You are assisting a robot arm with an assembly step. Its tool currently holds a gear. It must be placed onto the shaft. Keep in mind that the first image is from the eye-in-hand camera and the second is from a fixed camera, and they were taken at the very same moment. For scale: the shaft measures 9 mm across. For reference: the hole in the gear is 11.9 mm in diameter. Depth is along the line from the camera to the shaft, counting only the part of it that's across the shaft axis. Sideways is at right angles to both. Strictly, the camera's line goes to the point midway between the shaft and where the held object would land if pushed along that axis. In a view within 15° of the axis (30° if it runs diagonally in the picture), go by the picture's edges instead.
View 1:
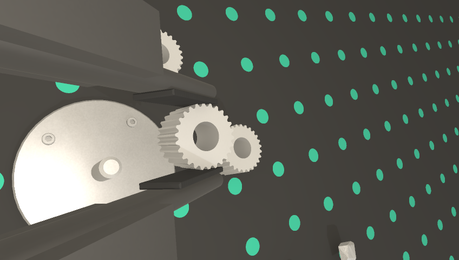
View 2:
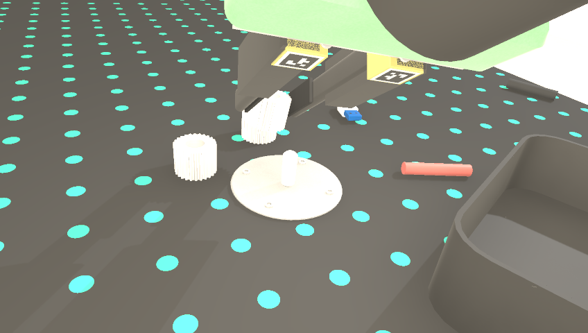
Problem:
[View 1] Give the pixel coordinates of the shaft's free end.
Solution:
[111, 167]
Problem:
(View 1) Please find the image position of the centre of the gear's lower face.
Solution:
[185, 137]
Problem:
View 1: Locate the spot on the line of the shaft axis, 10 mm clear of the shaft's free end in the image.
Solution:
[116, 164]
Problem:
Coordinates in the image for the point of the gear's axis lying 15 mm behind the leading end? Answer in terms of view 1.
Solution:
[200, 136]
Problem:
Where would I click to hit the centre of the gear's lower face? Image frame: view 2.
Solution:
[264, 122]
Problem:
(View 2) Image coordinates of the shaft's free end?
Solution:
[290, 152]
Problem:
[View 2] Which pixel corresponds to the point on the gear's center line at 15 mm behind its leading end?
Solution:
[269, 101]
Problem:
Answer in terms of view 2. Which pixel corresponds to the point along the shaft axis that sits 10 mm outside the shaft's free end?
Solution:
[292, 138]
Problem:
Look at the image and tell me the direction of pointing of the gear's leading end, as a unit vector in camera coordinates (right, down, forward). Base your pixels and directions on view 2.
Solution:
[-0.23, 0.85, 0.48]
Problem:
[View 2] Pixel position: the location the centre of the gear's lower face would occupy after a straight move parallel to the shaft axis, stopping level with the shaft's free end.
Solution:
[264, 129]
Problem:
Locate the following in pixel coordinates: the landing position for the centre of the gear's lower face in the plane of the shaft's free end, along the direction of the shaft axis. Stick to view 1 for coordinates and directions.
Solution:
[180, 139]
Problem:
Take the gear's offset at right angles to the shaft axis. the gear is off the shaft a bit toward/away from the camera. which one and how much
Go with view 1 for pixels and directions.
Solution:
away, 33.1 mm
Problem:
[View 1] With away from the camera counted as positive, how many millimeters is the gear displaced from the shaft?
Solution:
33.1 mm
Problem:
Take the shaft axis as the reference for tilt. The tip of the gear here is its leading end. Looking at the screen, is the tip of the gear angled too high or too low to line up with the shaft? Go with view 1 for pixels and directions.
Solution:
Too high
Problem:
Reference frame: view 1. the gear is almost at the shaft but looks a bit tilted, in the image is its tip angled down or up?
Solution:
its tip is angled up.
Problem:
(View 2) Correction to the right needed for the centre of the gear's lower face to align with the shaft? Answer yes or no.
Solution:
Yes
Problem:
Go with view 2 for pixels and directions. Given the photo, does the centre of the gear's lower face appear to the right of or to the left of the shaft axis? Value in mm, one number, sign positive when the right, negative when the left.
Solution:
-17.8
